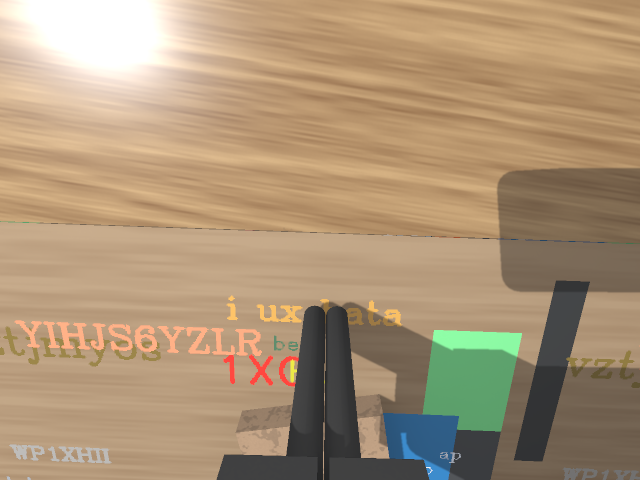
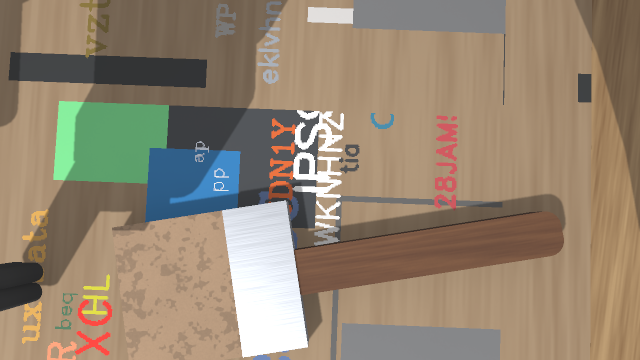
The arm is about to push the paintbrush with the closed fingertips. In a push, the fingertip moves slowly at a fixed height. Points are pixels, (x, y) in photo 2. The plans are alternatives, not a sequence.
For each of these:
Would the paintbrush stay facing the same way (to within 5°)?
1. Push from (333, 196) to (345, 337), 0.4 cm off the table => No
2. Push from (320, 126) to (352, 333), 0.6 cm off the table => No
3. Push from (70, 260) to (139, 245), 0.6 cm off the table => Yes
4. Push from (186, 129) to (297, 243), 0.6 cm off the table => No
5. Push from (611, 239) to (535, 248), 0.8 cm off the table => Yes
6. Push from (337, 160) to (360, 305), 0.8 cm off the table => No
